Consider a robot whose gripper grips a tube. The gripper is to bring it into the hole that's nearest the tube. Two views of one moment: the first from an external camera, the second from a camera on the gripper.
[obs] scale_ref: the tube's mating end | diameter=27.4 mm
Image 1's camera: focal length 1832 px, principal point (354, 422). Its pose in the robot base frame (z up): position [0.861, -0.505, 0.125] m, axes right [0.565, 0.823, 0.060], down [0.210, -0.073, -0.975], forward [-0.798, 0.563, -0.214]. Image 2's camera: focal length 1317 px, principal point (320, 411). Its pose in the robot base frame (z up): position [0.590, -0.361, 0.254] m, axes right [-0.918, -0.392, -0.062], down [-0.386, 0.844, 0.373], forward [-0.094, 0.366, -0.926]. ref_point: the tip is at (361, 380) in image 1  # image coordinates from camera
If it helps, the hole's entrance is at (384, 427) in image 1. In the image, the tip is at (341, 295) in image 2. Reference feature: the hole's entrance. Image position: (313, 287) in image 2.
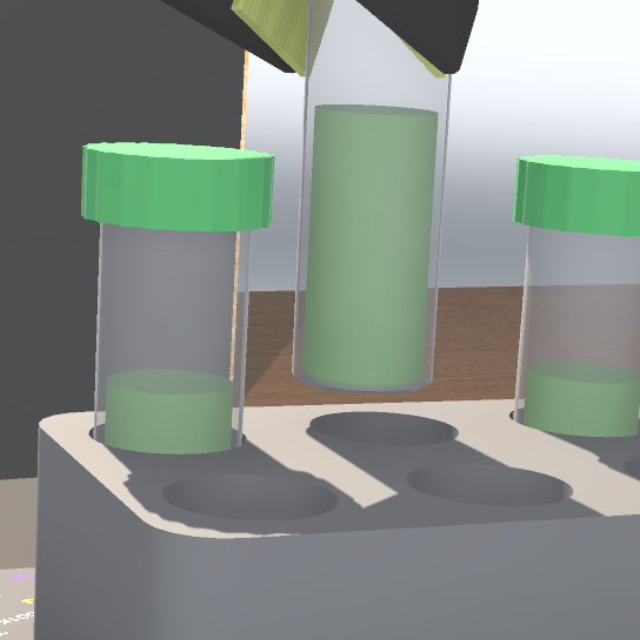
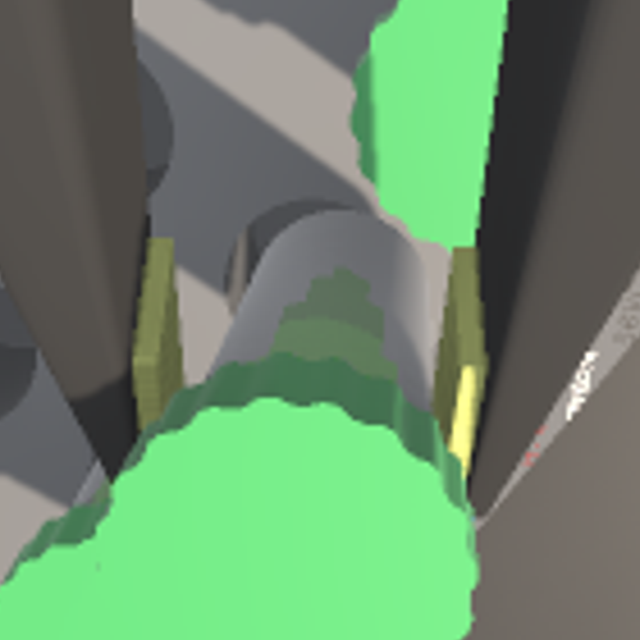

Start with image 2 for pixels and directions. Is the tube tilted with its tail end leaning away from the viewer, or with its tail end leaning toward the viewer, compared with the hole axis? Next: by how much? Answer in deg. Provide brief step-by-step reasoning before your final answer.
Tip at (341, 295)
50 mm back along its center line: (319, 406)
If it were straight, that would be at (322, 416)
The difference has a component of 9.5 px toward the viewer
At about 7.7 px/mm, that's 9.5 / 7.7 = 1.2 mm
Its tail end leans asin(1.2 / 50) = 1° that way, so its tip points away from the viewer
=> Toward, 1 deg
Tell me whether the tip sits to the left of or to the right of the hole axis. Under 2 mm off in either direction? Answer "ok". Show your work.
Tip at (341, 295), hole at (313, 287)
Gap along the axis ≈ 8.9 mm
Pushed straight in, it lands at (344, 279)
Its miss has a component of 28.3 px to the right
Scale that way ≈ 6.17 px/mm
Offset = 28.3 / 6.17 = 4.6 mm
=> Right
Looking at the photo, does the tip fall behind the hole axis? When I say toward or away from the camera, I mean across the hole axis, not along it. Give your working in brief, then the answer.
Image 2: tip at (341, 295), hole at (313, 287)
Image 1: tip at (361, 380), hole at (384, 427)
Let g be the gap along the axis, d the offset away from image 2's camera, and s the offset to the right in image 2
s ≈ 4.6 mm
In image 2 it looks 0.2 mm out along the axis: 0.29 g + 0.96 d - 0.03 s = 0.2
In image 1 it looks 9.0 mm out along the axis: 0.98 g + 0.16 d + 0.14 s = 9.0
Solving: g = 8.9 mm, d = -2.3 mm
=> No
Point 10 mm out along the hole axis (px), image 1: (387, 377)
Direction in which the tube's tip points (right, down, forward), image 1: [-0.05, 0.97, 0.24]
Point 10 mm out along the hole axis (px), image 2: (309, 306)
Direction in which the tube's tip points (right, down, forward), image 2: [0.07, -0.35, 0.93]
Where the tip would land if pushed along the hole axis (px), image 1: (359, 424)
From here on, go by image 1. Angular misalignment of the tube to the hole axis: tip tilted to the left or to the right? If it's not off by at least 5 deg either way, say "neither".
neither
